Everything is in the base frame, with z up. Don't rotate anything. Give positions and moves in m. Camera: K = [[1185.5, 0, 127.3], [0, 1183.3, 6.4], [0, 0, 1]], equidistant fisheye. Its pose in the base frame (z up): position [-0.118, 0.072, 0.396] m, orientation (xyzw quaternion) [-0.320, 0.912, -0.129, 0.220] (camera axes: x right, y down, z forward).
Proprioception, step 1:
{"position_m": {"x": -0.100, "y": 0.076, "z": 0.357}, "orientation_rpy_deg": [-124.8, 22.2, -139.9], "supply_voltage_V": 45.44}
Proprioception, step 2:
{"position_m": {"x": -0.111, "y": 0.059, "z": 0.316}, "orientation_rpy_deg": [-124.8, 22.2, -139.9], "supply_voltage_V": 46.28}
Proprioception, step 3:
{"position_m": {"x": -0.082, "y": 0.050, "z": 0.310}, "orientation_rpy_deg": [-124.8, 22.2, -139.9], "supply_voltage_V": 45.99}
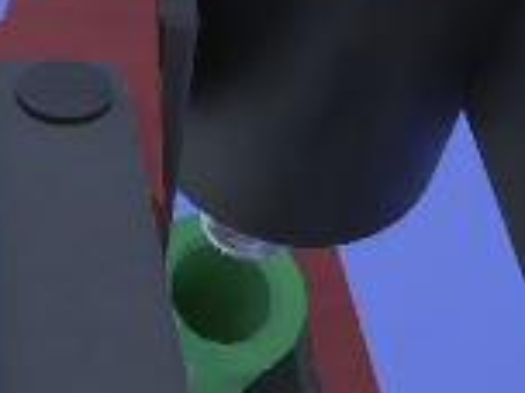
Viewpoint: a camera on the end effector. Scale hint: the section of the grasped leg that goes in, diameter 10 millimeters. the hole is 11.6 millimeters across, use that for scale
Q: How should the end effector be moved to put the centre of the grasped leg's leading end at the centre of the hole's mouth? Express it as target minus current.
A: {"x": -0.001, "y": 0.007, "z": -0.008}
